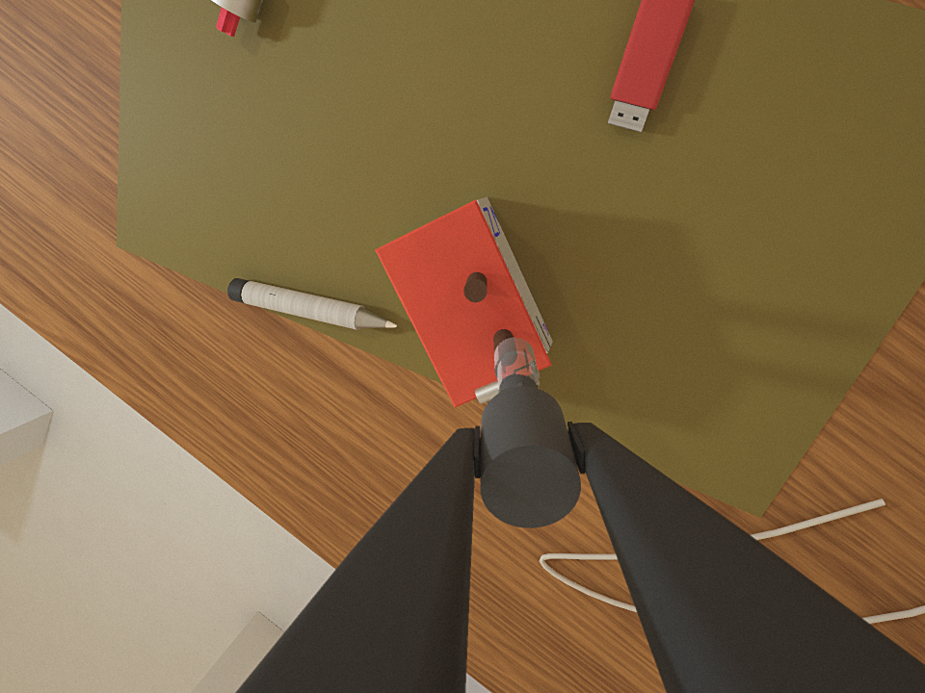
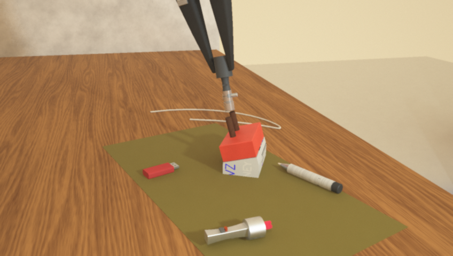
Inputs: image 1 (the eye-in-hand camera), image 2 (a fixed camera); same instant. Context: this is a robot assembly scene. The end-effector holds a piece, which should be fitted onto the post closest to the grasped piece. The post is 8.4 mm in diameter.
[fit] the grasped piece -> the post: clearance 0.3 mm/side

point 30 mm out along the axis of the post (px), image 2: (226, 91)

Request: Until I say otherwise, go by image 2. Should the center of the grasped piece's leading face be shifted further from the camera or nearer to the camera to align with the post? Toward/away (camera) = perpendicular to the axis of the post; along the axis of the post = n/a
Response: nearer
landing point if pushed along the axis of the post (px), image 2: (230, 111)
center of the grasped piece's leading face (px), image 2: (229, 110)
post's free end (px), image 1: (505, 355)
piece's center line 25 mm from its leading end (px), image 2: (227, 92)
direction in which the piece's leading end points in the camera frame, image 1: [0.04, -0.38, 0.92]

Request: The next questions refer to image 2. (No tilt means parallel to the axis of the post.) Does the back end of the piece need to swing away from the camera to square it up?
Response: No

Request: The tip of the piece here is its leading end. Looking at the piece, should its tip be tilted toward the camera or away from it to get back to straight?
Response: away
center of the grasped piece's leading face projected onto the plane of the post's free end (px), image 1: (513, 353)
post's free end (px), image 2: (231, 111)
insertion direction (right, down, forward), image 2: [0.26, 0.92, 0.29]
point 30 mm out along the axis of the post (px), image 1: (509, 378)
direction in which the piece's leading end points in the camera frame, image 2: [0.15, 0.97, 0.17]
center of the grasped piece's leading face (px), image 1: (514, 355)
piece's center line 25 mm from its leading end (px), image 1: (517, 386)
